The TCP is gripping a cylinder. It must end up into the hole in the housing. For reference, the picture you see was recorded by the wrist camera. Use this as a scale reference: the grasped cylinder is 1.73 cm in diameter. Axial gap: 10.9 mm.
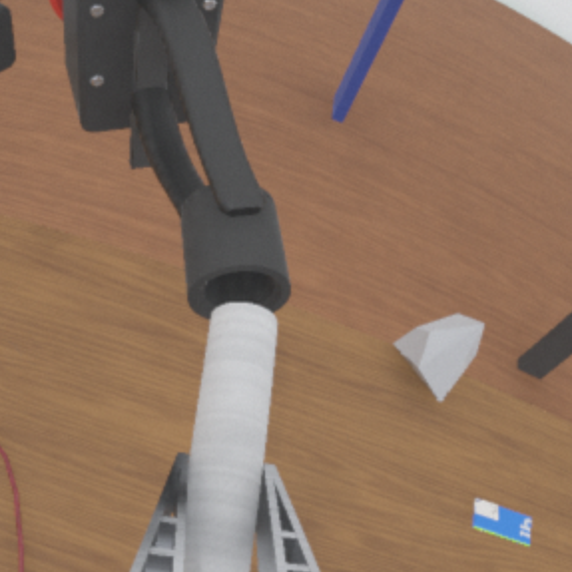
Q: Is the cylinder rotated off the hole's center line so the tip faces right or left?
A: right

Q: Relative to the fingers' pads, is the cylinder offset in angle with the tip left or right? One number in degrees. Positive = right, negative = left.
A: +2

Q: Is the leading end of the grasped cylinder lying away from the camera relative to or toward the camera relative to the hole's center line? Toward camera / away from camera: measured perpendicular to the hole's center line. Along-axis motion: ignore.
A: toward

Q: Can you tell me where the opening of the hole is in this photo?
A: (239,295)

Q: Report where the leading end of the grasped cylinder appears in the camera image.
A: (244,321)

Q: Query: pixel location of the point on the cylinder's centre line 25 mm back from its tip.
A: (233,408)

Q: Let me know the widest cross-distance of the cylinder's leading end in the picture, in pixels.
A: 67

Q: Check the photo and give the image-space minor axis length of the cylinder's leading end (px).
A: 35

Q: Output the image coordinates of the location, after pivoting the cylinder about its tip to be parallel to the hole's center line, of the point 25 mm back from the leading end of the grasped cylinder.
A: (255,409)

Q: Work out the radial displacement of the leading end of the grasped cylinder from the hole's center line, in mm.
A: 4.5
